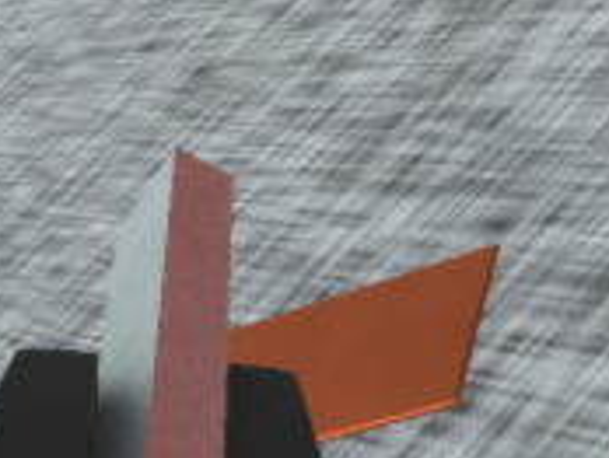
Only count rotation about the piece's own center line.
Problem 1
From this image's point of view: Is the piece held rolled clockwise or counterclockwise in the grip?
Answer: Clockwise

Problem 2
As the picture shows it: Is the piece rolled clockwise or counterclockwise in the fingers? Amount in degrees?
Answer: 25° clockwise

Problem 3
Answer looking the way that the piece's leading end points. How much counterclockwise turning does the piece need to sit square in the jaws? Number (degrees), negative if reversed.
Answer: 25

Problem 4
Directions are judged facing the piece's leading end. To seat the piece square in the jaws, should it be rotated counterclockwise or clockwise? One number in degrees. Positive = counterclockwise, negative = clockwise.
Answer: -25
